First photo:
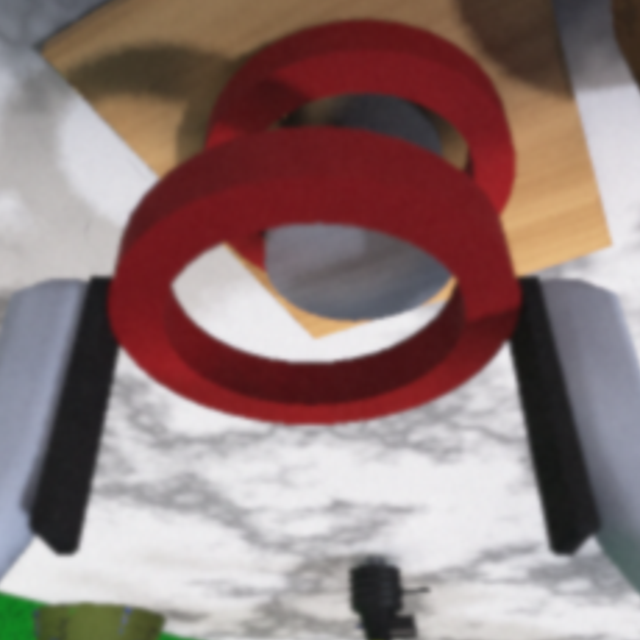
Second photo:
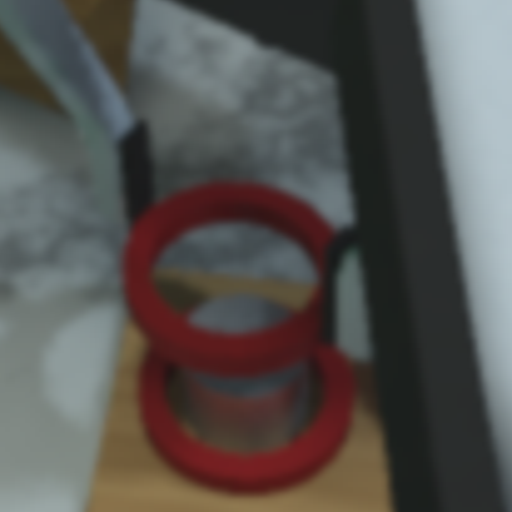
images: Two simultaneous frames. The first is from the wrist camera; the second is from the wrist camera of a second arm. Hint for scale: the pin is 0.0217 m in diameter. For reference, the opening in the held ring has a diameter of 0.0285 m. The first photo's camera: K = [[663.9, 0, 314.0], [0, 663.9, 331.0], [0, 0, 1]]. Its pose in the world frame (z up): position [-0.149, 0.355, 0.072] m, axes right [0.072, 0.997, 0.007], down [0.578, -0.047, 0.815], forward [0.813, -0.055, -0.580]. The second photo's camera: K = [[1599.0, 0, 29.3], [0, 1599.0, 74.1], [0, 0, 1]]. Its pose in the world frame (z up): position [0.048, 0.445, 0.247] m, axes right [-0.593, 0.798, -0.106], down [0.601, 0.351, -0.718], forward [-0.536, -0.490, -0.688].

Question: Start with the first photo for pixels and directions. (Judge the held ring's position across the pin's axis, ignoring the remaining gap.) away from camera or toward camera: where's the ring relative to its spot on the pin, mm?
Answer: toward camera, 5.2 mm
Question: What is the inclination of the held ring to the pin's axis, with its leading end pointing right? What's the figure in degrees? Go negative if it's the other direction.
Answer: -1
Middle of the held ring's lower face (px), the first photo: [313, 282]
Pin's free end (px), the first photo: [361, 265]
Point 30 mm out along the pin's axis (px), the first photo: [378, 527]
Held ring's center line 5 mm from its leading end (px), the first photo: [314, 322]
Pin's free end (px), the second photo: [243, 344]
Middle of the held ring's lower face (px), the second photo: [233, 286]
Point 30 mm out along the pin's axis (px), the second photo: [240, 230]
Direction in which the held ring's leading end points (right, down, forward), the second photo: [0.09, 0.72, 0.69]
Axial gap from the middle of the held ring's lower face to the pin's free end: 0.0066 m
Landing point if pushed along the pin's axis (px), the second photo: [234, 310]
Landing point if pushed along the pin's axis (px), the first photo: [313, 234]
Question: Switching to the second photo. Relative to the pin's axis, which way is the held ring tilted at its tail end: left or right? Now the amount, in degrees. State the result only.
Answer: Right, 1°
